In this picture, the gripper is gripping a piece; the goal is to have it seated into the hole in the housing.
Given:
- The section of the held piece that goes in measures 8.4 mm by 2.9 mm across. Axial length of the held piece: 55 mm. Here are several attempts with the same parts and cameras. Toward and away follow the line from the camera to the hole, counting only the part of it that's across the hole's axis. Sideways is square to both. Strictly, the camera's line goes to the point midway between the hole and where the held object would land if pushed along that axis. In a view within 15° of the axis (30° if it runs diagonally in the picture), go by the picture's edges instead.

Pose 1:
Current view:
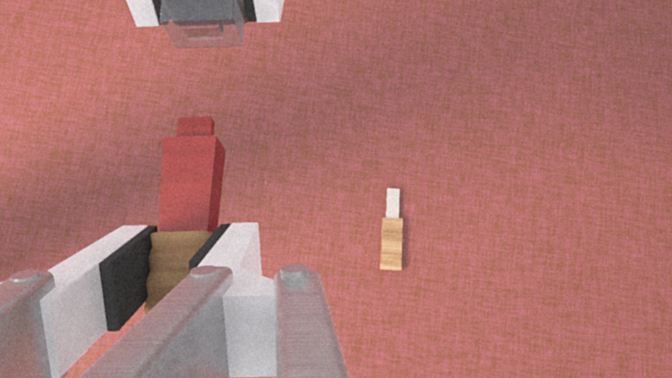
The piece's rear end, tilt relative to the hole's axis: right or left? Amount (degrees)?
0 deg
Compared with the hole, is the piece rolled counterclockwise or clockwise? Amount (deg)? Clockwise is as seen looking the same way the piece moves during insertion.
0 deg
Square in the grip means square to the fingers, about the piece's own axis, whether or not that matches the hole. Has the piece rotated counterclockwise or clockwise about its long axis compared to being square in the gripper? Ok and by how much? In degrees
0 deg
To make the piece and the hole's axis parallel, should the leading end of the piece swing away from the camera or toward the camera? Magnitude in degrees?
0 deg
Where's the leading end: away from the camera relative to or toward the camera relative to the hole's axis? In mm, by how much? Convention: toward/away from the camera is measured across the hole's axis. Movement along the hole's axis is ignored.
0 mm

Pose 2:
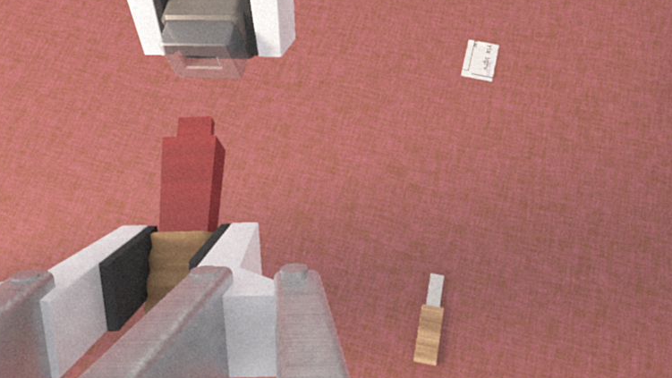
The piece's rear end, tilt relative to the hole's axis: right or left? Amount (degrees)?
12 deg right
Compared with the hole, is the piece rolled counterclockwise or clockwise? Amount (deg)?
7 deg clockwise
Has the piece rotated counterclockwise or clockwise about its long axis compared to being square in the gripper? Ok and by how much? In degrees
0 deg
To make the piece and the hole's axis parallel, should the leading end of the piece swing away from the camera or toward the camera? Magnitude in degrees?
5 deg away
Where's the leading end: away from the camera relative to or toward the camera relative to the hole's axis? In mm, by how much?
1 mm away

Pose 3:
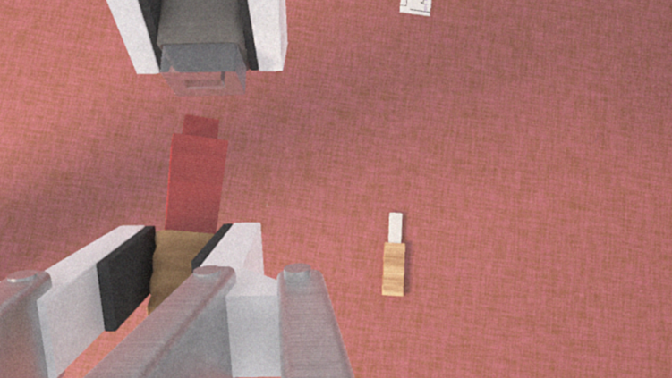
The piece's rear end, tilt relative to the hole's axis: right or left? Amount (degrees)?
1 deg left
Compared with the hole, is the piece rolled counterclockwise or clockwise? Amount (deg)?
22 deg clockwise
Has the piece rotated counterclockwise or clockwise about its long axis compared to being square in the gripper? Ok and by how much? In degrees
22 deg clockwise
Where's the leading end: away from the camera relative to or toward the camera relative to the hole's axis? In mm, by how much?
2 mm toward

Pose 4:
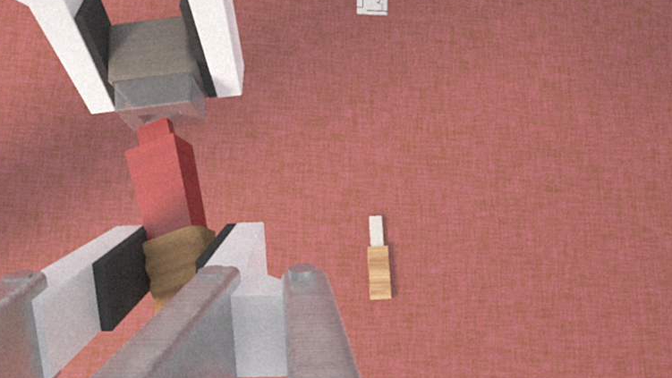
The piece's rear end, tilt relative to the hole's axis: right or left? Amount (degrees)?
10 deg right
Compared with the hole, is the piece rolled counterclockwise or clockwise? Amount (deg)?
11 deg counterclockwise
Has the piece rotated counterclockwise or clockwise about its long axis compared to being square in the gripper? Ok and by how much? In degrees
11 deg counterclockwise
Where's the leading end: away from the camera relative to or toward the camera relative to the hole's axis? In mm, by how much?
0 mm

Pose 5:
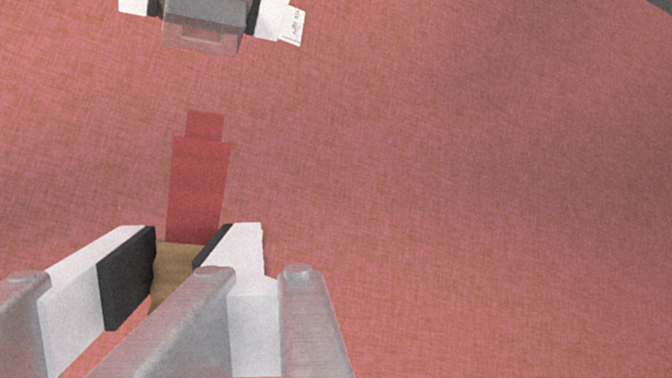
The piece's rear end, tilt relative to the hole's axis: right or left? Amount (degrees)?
3 deg left
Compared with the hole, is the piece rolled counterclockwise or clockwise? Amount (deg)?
6 deg counterclockwise
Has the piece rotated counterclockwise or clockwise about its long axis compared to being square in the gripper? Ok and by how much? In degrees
16 deg clockwise
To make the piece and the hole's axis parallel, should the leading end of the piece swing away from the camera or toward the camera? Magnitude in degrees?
23 deg away
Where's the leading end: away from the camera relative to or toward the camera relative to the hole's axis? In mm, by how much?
0 mm
